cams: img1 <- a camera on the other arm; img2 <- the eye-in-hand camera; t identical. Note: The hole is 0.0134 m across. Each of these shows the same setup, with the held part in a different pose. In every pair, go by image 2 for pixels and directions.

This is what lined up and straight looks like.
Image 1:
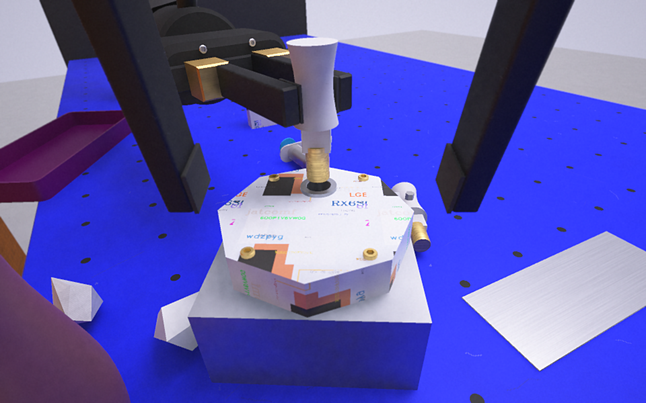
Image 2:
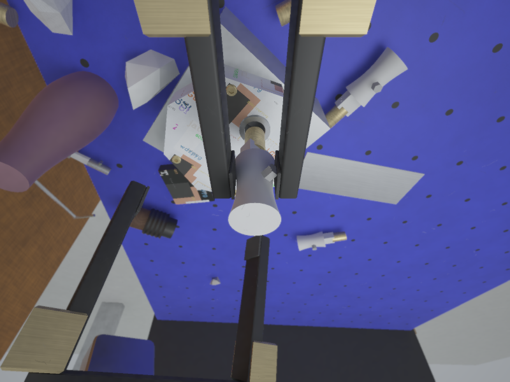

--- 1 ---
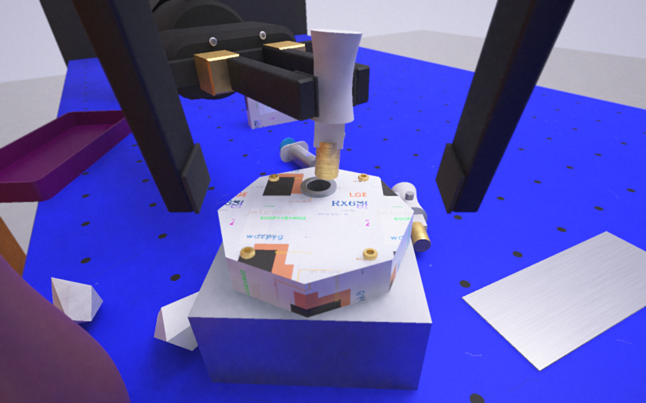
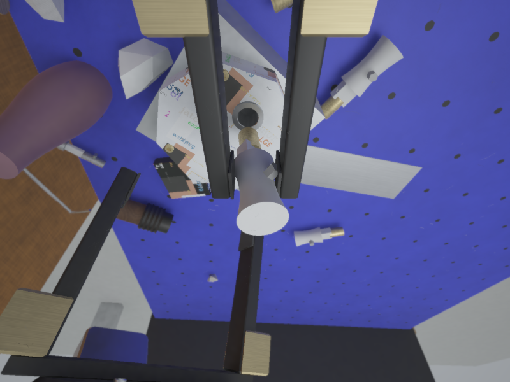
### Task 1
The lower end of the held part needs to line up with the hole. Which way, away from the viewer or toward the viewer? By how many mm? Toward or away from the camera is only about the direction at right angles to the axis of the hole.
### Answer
7 mm toward
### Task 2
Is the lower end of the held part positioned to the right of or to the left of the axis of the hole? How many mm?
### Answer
1 mm right
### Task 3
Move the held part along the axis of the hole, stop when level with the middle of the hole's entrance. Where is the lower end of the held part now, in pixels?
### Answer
(248, 128)
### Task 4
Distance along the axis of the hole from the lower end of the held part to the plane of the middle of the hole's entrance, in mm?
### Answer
9 mm
